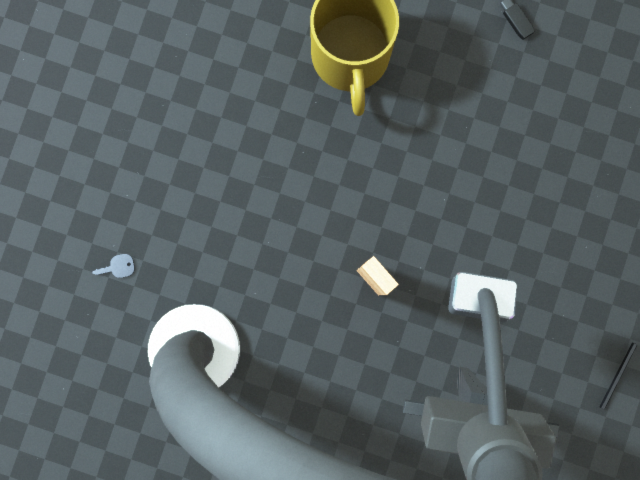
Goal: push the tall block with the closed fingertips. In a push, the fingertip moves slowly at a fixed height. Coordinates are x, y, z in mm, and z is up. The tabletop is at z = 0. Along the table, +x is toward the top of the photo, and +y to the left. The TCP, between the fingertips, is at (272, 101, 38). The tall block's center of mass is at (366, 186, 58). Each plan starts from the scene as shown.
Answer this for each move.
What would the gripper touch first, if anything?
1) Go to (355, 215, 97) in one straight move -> Nothing
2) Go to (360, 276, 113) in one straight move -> Nothing
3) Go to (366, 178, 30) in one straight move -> The tall block
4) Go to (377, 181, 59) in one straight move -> The tall block
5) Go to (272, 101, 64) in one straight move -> Nothing
